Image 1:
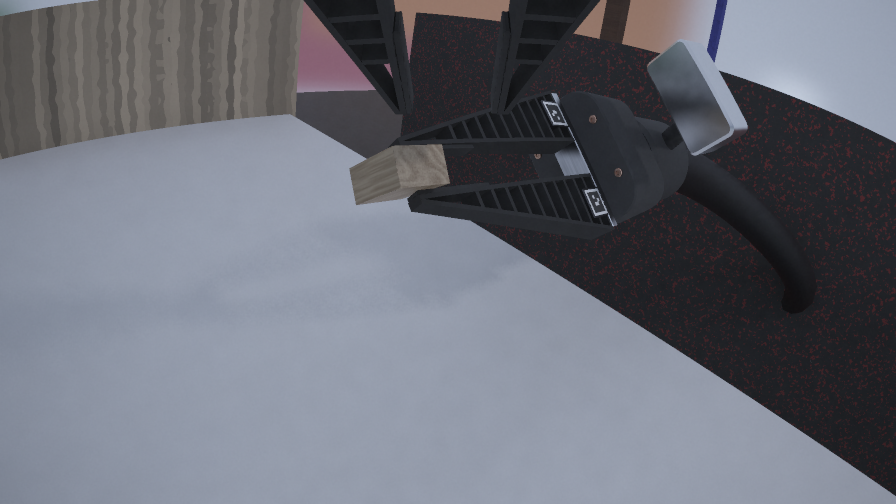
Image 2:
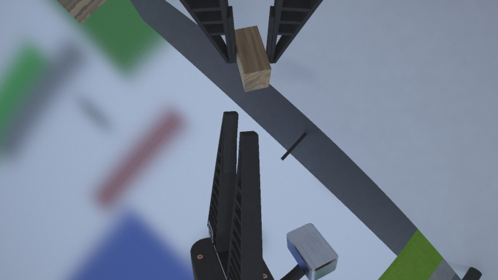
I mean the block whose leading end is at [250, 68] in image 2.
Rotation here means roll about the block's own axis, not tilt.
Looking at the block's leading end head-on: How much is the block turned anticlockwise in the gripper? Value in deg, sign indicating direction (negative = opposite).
-14
